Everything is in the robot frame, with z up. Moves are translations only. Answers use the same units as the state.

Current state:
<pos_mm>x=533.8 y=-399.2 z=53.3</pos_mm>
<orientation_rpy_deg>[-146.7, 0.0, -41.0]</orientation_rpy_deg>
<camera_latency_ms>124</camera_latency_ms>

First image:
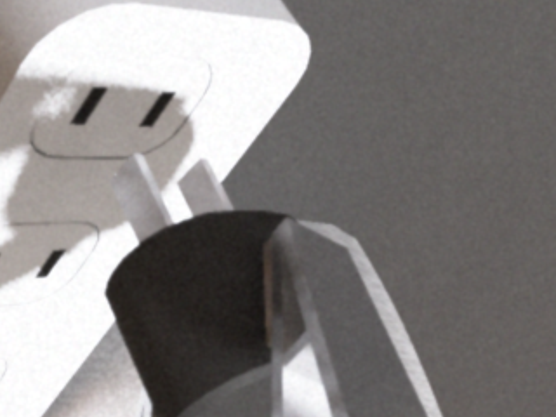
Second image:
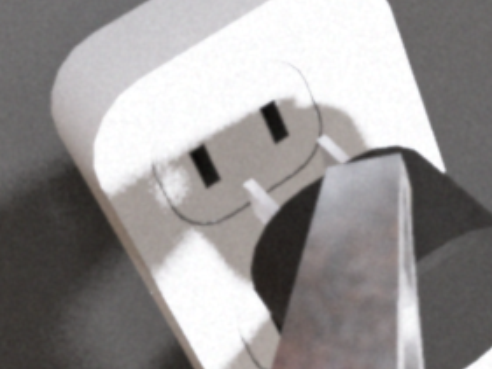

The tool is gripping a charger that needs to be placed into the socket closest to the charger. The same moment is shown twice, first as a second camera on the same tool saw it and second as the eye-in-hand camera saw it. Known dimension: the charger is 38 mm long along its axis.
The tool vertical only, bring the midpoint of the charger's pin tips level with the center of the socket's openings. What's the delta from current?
x=0.0 y=0.0 z=-9.5
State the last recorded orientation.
[-146.7, 0.0, -41.0]
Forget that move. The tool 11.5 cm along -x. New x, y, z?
x=418.8 y=-399.2 z=53.3
